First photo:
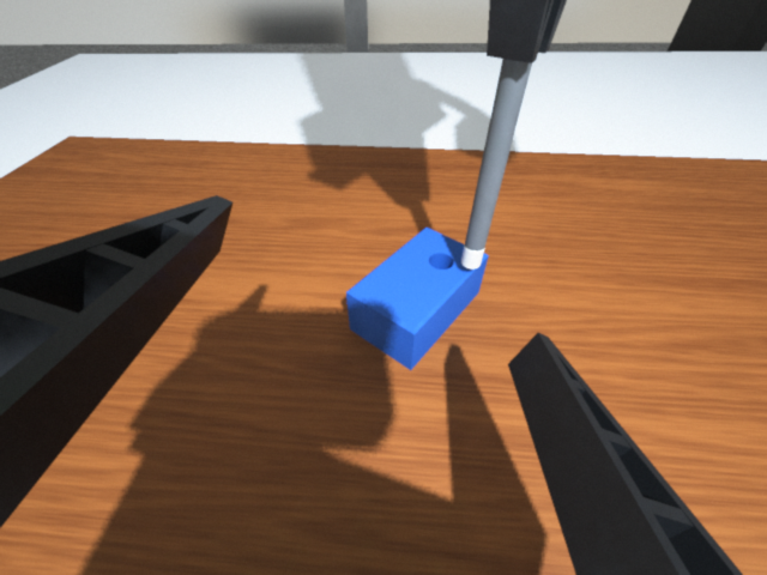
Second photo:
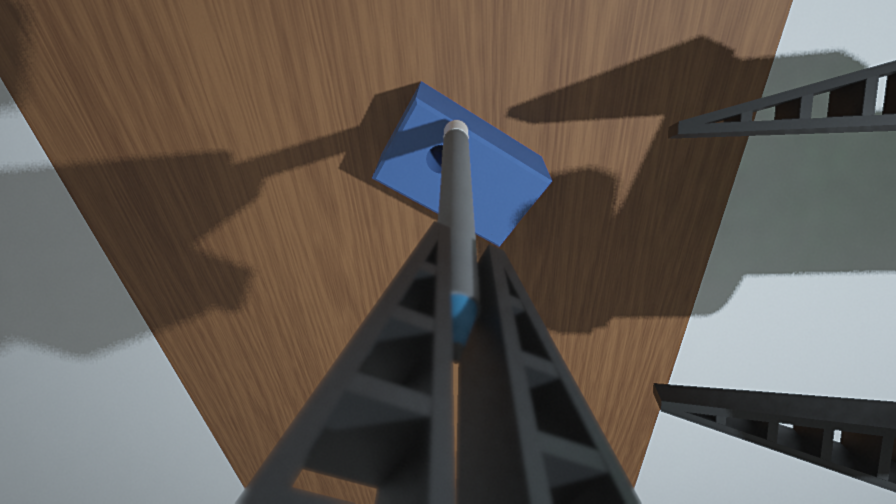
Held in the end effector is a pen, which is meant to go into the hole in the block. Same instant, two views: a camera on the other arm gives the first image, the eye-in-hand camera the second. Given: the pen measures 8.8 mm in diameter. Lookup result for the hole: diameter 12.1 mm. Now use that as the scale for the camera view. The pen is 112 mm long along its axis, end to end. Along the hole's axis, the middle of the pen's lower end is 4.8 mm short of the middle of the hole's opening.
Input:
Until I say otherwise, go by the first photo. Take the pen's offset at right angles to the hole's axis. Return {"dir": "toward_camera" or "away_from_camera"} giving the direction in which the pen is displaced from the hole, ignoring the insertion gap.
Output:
{"dir": "toward_camera"}

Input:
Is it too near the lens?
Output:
Yes
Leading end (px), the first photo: (470, 263)
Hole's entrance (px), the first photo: (441, 261)
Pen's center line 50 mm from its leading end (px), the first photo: (494, 161)
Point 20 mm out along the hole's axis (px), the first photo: (446, 227)
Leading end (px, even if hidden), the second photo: (456, 131)
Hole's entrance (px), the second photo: (441, 159)
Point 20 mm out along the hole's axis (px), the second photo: (439, 180)
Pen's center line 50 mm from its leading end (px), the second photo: (456, 189)
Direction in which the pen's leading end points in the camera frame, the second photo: [0.02, -0.55, 0.83]
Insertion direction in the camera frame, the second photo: [0.02, -0.55, 0.83]
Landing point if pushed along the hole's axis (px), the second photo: (456, 126)
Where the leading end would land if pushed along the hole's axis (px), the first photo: (468, 271)
